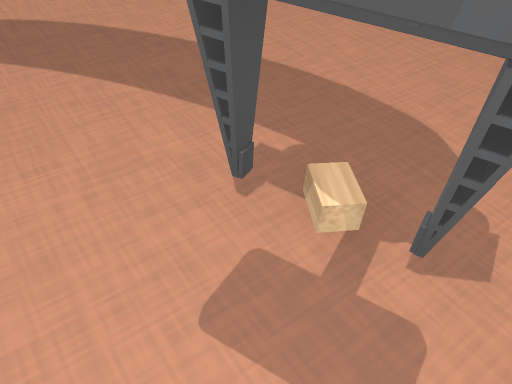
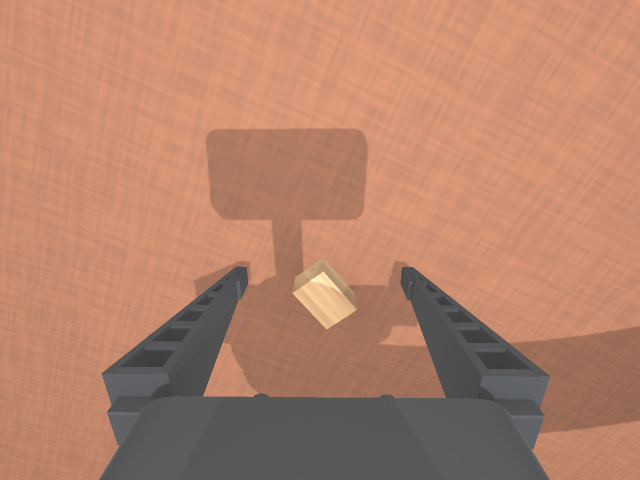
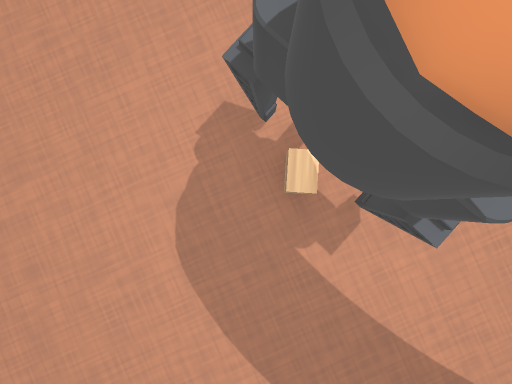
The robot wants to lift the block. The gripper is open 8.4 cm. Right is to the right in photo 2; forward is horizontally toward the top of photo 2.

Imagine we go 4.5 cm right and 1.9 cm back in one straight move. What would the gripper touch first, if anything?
The block
